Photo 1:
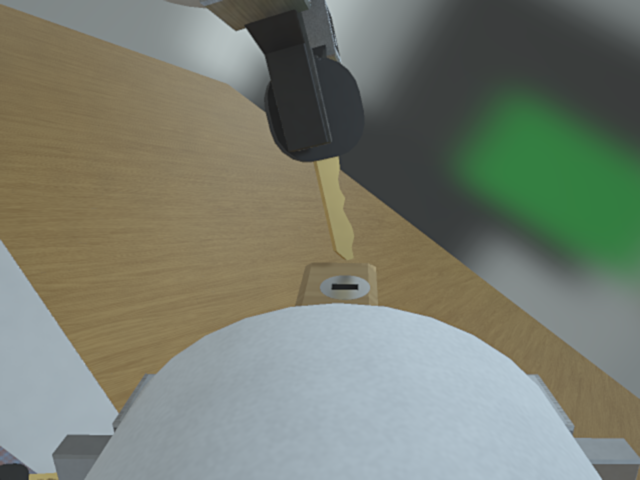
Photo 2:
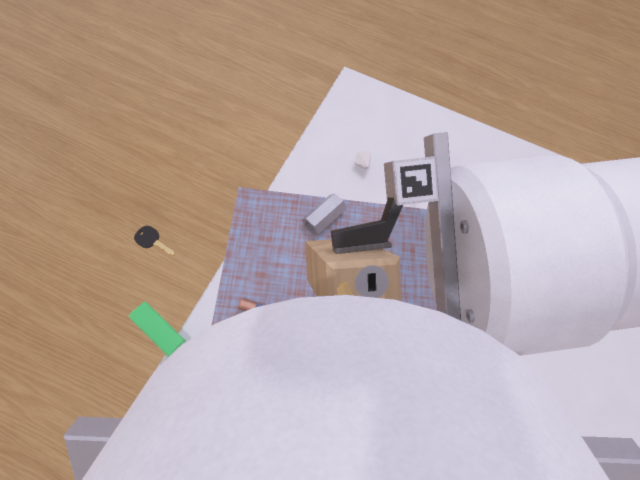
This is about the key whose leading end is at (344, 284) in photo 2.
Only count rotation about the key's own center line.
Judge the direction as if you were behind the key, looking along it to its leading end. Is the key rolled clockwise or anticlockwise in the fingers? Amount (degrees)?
28 degrees anticlockwise

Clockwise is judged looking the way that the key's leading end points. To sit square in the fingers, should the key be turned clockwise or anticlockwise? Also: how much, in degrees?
28 degrees clockwise
